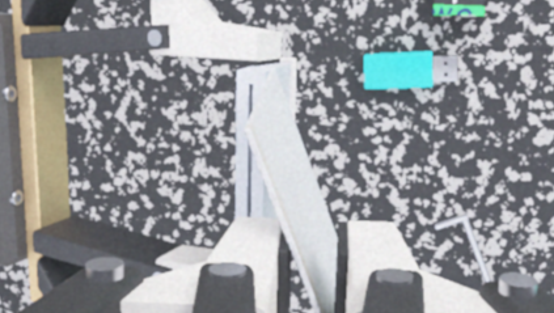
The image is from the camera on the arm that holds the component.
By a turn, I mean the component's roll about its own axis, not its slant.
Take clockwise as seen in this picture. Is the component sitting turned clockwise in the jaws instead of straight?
no

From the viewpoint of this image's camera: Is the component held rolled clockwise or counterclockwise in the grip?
counterclockwise

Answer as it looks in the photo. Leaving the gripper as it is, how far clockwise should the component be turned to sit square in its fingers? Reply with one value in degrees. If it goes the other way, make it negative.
+22
